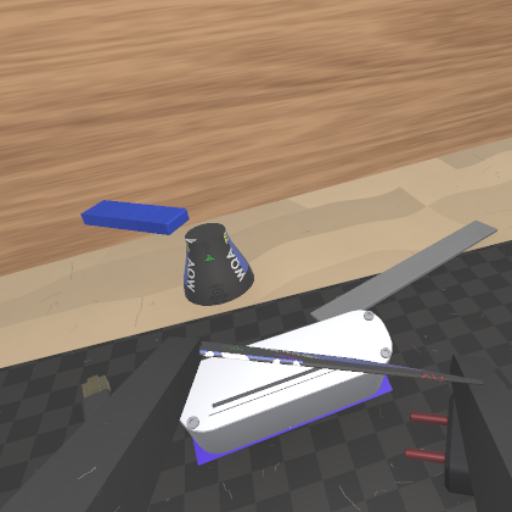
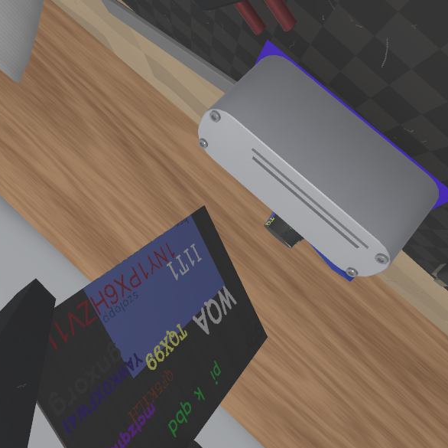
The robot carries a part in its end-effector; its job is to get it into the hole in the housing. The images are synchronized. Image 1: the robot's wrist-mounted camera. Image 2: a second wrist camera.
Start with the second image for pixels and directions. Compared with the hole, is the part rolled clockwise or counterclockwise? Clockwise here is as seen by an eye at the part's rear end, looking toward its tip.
clockwise

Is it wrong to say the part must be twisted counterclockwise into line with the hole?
No

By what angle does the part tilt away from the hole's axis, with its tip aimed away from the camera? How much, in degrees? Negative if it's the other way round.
27.6

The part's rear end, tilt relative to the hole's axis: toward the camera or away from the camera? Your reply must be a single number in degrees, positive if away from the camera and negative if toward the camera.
-27.6

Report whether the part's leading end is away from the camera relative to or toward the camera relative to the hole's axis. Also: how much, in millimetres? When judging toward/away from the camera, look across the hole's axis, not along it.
toward, 6 mm

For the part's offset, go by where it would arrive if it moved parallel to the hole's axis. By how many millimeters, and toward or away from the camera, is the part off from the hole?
6 mm toward the camera.

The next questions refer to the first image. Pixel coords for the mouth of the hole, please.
[277, 383]

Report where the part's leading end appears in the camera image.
[279, 351]

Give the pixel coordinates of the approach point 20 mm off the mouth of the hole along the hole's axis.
[274, 365]

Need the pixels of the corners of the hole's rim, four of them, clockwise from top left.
[213, 403], [335, 360], [336, 363], [214, 407]

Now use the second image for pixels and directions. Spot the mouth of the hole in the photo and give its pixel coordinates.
[304, 201]

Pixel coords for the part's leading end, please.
[236, 273]

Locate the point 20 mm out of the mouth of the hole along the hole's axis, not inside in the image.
[275, 235]

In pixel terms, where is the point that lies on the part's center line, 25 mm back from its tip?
[201, 308]

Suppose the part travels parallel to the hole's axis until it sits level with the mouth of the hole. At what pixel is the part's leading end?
[307, 192]

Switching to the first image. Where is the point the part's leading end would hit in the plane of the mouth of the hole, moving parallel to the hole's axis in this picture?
[285, 393]

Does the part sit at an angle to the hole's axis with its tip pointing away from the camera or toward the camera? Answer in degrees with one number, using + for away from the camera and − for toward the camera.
26.6

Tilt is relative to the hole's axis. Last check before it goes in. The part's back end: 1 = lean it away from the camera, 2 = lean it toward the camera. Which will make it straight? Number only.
1
